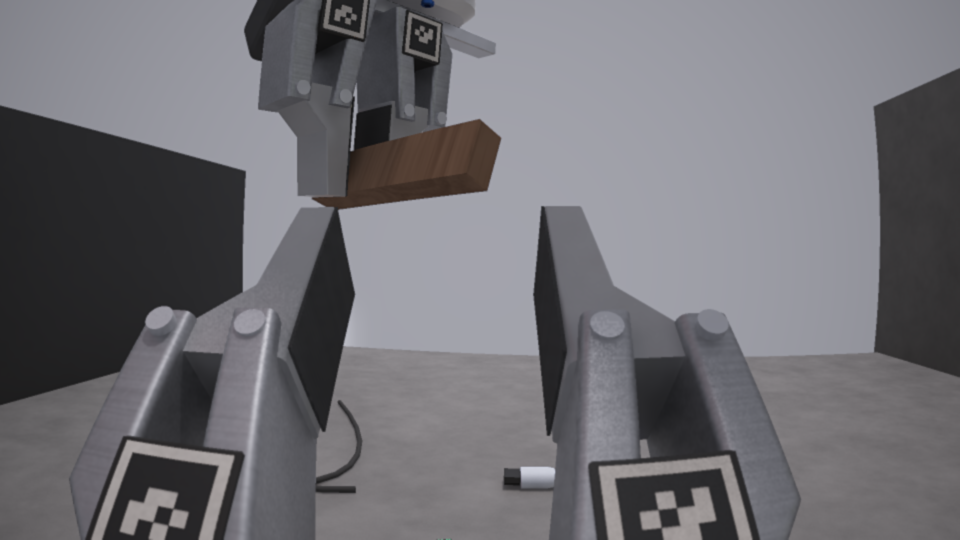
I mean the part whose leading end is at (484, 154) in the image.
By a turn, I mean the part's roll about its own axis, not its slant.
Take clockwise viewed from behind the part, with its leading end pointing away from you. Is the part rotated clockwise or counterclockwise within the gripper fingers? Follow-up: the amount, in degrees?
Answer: 21 deg counterclockwise
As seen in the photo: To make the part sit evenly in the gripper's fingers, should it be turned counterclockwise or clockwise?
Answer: counterclockwise
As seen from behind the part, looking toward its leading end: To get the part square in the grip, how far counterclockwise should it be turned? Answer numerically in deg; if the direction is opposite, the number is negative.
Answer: -21
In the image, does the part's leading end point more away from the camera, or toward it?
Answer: toward
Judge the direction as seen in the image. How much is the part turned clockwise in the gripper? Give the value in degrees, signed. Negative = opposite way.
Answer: 21
